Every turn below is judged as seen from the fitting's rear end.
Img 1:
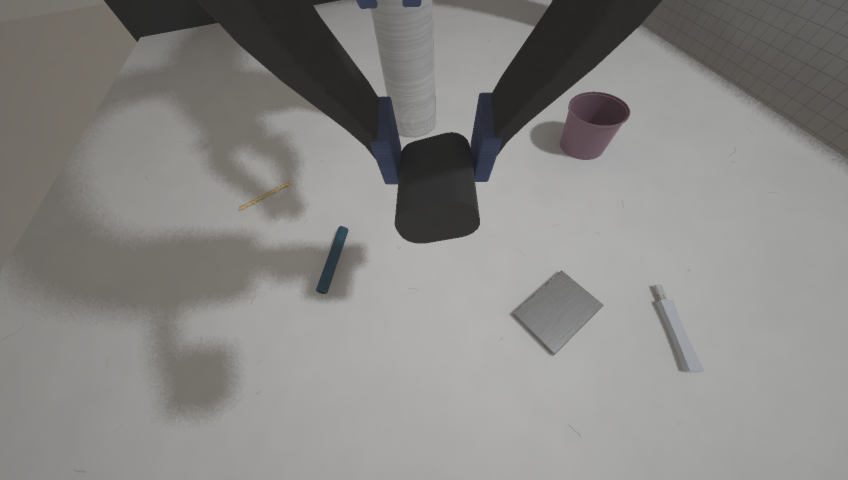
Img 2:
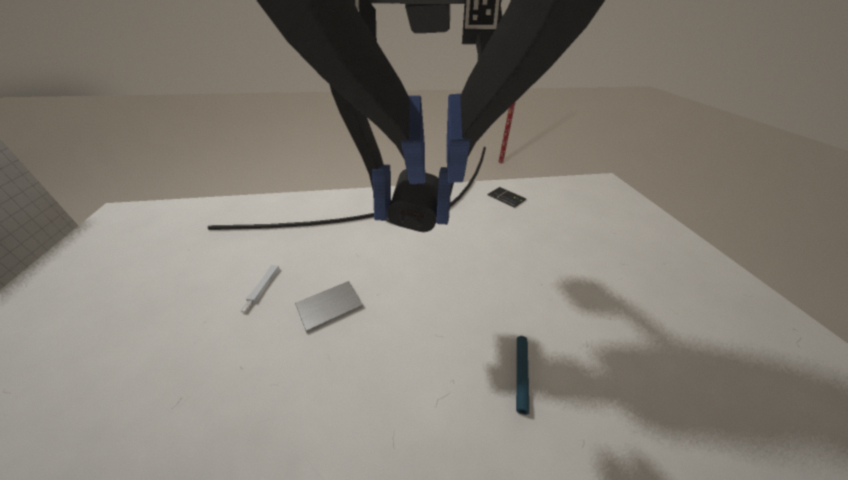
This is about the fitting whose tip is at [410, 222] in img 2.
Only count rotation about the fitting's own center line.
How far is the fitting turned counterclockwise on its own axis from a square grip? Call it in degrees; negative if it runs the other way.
14.9
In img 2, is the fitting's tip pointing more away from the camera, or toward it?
Toward
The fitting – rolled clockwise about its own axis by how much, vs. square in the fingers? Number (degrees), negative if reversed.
-14.9
